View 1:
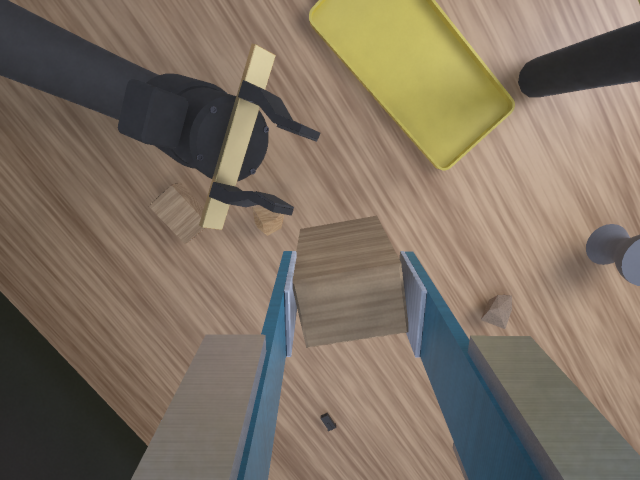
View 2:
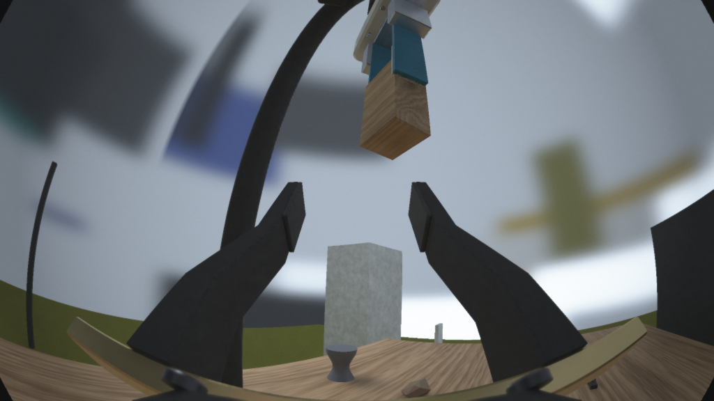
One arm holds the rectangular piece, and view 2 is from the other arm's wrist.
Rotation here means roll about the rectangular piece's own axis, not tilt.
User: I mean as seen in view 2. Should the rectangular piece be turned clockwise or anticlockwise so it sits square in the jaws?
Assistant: anticlockwise
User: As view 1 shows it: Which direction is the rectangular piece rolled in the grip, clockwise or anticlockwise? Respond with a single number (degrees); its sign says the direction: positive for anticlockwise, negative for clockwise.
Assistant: 10
